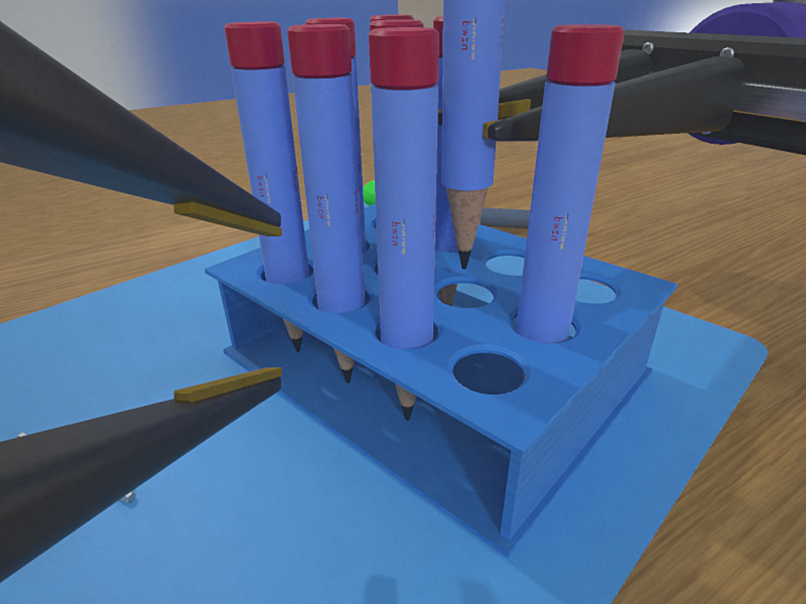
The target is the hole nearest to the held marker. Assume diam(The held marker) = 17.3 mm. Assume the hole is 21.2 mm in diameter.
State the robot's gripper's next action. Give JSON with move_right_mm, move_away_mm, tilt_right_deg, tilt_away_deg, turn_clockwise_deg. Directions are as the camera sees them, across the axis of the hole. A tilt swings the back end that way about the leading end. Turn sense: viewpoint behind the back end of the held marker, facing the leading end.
{"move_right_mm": 0.8, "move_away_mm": -4.2, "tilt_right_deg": 1, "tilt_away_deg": 1, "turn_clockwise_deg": 0}
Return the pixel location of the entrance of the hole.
[465, 291]
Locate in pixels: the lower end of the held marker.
[464, 268]
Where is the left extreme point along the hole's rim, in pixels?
[436, 289]
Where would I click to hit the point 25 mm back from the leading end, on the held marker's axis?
[466, 203]
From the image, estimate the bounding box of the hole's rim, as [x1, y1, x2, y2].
[436, 277, 494, 306]
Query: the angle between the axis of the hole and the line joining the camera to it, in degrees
61
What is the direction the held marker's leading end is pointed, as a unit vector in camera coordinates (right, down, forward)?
[0.03, 0.85, 0.52]
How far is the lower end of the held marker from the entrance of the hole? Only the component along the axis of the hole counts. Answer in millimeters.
7.4 mm
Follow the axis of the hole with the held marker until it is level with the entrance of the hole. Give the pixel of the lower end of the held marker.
[463, 285]
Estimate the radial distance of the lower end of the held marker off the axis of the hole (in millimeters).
4.2
